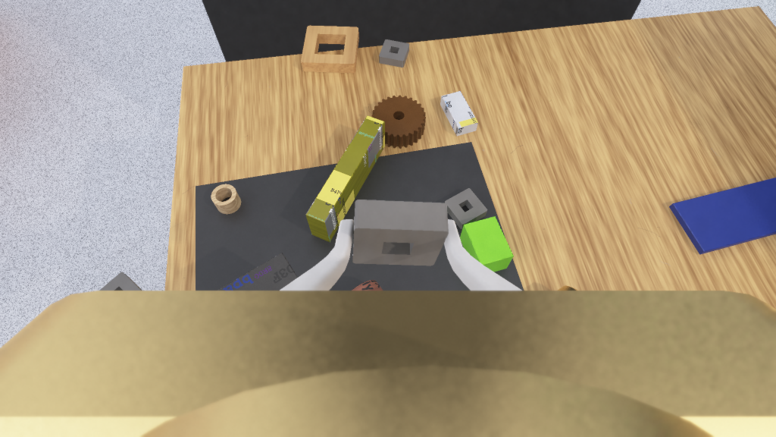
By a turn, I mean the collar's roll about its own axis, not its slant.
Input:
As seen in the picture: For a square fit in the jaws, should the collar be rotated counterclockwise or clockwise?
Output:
Counterclockwise
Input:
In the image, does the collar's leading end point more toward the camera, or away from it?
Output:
Away
